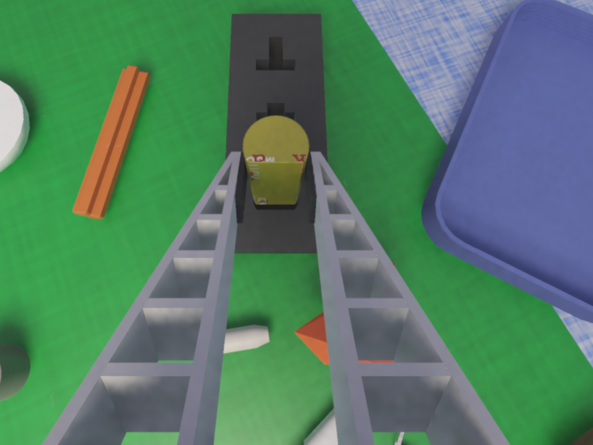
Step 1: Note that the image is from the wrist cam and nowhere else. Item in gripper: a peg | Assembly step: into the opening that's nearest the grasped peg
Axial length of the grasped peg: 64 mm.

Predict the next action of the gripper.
It's lined up and straight, so guide it straight in.
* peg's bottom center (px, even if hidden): (275, 191)
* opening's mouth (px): (275, 196)
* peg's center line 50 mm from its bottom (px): (275, 158)
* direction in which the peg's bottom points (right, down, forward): [0.00, 0.32, 0.95]
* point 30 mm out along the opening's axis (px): (275, 180)
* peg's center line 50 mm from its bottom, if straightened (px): (275, 159)
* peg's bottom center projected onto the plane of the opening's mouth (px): (275, 196)
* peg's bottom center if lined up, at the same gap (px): (275, 191)
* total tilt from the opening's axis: 0 degrees
